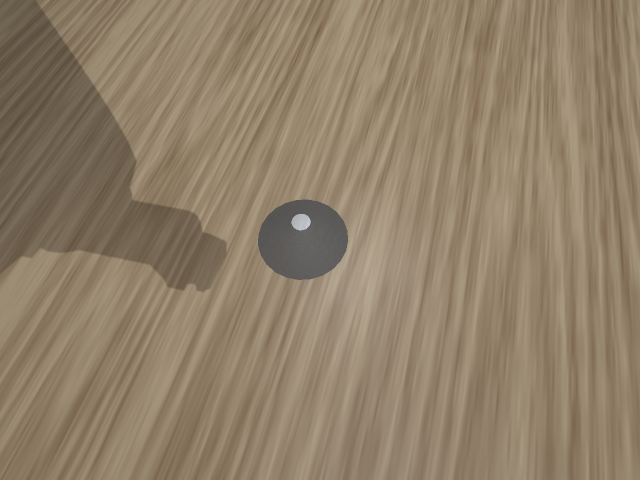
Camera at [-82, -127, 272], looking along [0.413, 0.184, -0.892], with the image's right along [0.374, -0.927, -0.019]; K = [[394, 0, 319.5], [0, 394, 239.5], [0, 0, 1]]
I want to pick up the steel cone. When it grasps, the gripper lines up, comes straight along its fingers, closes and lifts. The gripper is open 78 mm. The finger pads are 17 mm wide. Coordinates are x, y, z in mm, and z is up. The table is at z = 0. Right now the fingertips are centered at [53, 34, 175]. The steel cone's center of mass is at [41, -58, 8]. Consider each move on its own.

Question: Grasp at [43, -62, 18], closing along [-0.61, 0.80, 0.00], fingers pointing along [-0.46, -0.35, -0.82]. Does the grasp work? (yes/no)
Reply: no

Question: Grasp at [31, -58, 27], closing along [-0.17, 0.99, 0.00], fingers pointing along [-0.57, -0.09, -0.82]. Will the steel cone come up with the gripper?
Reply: No.

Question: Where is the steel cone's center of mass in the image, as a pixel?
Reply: [302, 233]
